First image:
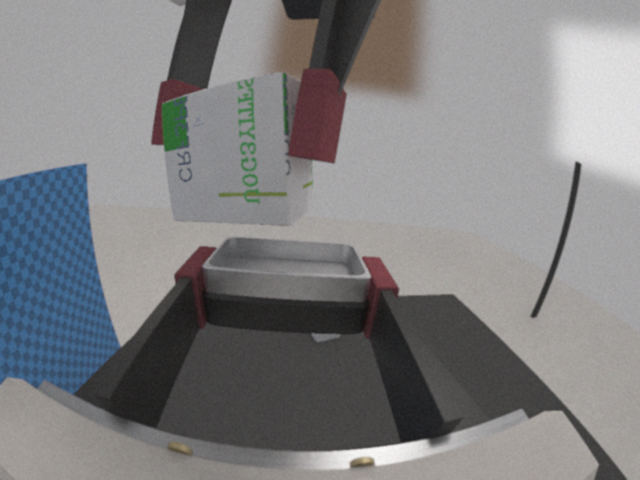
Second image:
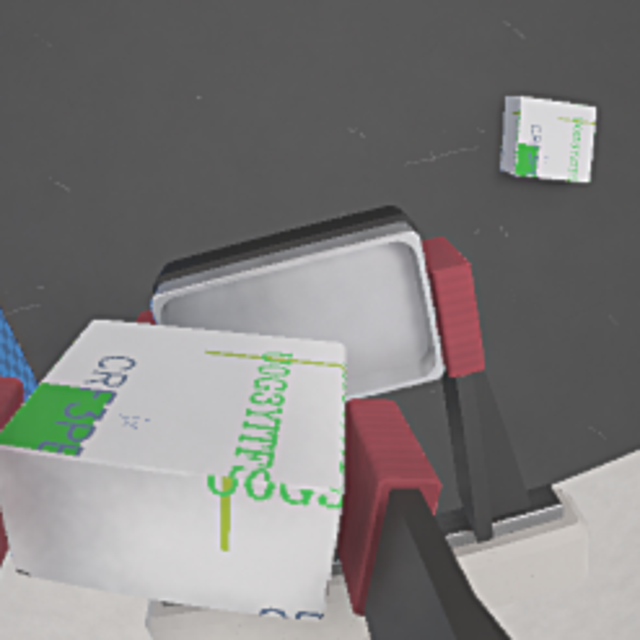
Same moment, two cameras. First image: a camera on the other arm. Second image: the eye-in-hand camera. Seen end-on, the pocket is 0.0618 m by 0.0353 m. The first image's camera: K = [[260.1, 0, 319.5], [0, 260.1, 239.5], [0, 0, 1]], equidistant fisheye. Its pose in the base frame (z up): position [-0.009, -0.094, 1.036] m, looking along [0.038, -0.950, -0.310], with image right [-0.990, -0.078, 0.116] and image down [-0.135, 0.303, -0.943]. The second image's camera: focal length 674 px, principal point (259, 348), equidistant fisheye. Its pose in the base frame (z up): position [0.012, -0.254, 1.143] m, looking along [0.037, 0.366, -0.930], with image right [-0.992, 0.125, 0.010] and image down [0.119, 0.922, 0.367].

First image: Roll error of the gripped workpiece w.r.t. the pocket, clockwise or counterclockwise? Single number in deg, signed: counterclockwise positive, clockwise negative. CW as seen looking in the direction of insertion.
-18.3

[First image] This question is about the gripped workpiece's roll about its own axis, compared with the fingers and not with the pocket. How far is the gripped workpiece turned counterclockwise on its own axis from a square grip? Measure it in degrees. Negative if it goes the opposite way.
+2.3

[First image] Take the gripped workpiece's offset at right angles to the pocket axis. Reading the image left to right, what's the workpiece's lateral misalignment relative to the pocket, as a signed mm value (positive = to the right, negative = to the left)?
-20 mm

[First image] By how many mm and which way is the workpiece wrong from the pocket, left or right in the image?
20 mm left

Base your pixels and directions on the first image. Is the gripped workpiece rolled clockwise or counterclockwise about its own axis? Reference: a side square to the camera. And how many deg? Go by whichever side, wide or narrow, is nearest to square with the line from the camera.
Clockwise, 33.0°

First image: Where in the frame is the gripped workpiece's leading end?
(241, 213)

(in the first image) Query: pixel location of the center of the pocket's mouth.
(288, 254)

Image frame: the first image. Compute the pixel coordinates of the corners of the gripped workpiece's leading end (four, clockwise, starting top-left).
(173, 221), (211, 205), (313, 206), (290, 226)

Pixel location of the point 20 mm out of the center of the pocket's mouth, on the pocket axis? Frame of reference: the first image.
(290, 208)

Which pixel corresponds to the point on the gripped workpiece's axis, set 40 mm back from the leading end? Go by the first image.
(234, 115)

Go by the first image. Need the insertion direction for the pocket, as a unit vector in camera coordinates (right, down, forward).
[-0.09, 0.95, 0.31]

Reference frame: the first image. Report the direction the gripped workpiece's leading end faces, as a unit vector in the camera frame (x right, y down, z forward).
[0.03, 0.94, 0.35]

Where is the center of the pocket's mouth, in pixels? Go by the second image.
(301, 338)

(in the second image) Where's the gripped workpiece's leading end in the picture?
(213, 389)

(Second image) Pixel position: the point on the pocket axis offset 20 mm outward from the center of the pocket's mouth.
(305, 373)

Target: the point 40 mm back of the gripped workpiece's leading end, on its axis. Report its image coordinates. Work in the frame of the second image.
(171, 504)

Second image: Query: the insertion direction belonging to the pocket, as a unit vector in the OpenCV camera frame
[0.02, -0.38, 0.93]

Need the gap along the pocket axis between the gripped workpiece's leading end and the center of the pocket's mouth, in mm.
17 mm

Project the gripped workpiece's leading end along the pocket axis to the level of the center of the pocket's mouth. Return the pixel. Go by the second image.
(219, 359)

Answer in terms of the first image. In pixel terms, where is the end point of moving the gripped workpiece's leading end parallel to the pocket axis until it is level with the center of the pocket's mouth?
(241, 251)
